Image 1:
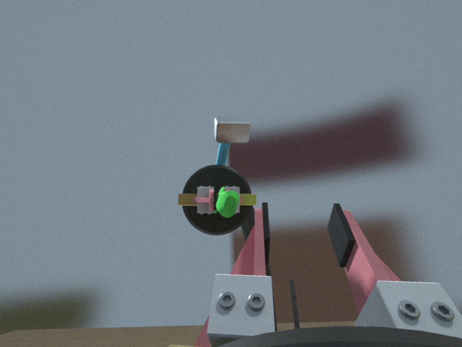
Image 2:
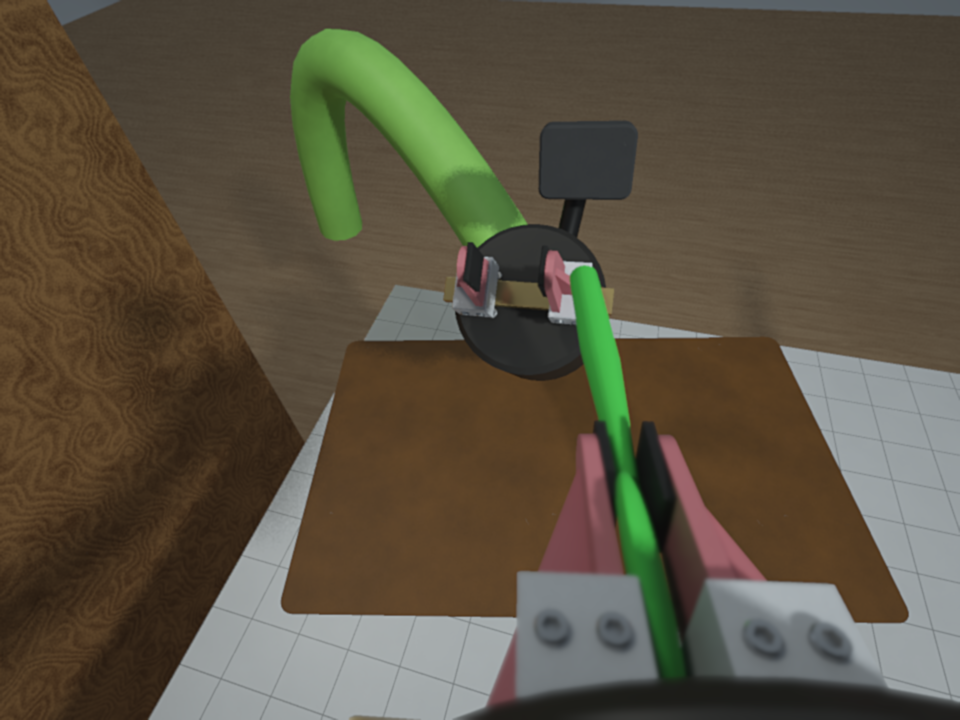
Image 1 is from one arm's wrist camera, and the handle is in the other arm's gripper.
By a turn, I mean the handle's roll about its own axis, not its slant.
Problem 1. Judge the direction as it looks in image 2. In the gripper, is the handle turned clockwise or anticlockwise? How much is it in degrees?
19° anticlockwise
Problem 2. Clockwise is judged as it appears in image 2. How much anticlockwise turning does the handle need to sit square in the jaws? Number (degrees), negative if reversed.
-19
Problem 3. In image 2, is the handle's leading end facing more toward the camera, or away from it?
Away
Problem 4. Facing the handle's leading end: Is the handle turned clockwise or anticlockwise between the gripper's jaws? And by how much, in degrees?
19° clockwise
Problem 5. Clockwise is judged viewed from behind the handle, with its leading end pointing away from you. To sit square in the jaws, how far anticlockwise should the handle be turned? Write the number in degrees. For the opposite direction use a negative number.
-19
